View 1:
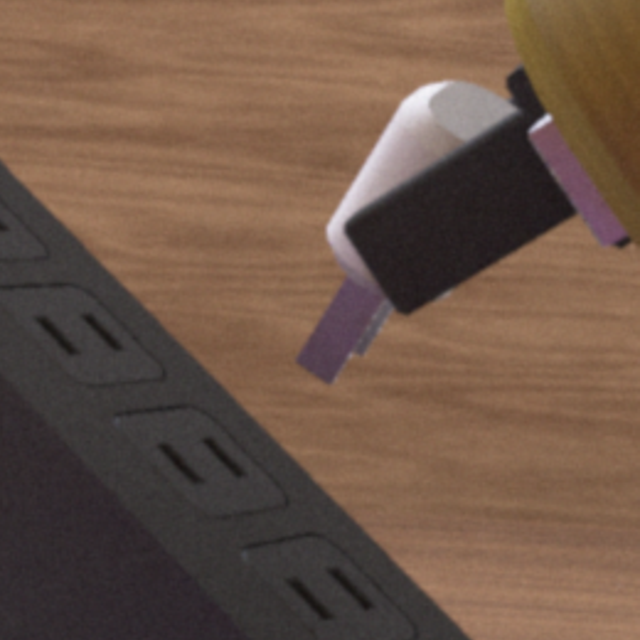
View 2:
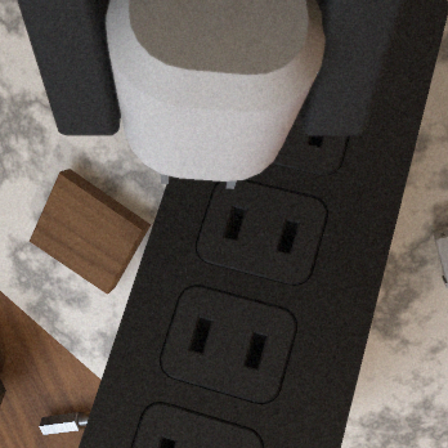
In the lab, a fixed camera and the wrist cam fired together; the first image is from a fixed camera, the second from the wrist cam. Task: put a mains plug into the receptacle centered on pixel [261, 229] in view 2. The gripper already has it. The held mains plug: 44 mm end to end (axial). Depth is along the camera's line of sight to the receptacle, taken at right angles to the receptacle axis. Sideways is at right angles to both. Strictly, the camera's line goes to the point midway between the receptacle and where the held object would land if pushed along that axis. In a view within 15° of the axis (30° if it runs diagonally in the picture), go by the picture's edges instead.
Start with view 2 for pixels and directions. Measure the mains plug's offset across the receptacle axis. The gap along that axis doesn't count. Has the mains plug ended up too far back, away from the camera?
Yes
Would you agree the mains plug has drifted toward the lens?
No
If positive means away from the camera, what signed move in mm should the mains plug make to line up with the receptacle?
-5.3 mm
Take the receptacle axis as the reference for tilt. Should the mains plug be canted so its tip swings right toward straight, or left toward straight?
Right
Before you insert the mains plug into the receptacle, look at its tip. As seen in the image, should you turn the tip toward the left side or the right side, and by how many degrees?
The right side, 8 degrees
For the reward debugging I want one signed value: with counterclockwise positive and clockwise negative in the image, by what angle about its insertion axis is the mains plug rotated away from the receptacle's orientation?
14°
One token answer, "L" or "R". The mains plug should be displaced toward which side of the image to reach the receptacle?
R
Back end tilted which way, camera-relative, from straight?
Toward the camera.
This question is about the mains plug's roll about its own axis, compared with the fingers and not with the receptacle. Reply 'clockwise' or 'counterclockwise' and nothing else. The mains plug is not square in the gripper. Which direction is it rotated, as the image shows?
clockwise
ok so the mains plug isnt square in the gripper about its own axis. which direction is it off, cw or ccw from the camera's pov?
cw
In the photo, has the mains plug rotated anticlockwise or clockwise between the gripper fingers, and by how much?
It has rotated 3° clockwise between the fingers.
